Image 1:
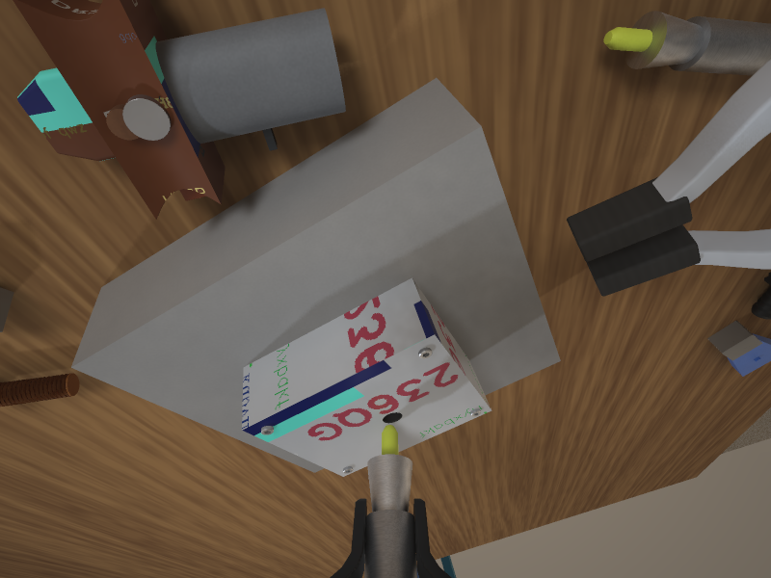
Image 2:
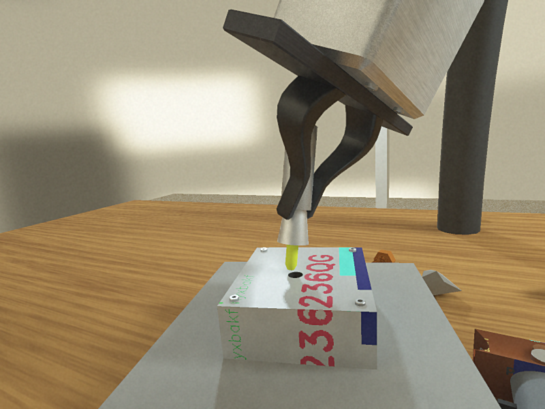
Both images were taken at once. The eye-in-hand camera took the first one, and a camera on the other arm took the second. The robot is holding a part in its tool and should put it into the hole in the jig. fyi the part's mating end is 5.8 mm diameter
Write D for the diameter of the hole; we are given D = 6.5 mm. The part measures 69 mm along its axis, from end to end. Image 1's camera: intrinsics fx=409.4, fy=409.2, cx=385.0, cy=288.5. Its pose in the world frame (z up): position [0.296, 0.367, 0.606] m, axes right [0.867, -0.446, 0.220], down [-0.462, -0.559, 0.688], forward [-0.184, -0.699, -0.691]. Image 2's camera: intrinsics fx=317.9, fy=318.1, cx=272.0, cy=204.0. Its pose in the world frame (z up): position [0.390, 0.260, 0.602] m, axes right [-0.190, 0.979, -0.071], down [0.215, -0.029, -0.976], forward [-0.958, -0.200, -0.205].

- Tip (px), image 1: [389, 427]
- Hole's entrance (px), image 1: [392, 417]
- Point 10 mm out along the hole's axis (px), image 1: [399, 444]
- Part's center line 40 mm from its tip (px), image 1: [390, 557]
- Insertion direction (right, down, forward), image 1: [-0.22, -0.69, 0.69]
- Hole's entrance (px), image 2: [295, 274]
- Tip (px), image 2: [290, 269]
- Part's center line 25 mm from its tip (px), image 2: [294, 218]
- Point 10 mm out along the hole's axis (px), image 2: [294, 255]
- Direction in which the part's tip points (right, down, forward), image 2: [-0.08, 1.00, 0.04]
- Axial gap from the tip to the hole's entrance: 1.4 mm
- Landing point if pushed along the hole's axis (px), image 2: [290, 272]
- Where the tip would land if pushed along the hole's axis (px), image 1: [388, 423]
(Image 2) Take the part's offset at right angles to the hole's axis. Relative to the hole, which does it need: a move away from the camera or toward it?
toward
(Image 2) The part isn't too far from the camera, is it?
Yes, it is.
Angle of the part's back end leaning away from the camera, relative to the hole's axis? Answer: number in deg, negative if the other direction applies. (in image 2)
10
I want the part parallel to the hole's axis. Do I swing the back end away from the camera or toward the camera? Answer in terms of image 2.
Toward
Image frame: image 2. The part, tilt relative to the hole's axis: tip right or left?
Left
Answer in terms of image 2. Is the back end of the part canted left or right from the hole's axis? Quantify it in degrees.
Right, 8 degrees
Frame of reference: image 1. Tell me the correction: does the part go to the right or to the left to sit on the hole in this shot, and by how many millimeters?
To the right, 1.7 millimeters
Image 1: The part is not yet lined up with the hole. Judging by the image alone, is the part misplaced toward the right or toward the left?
Toward the left
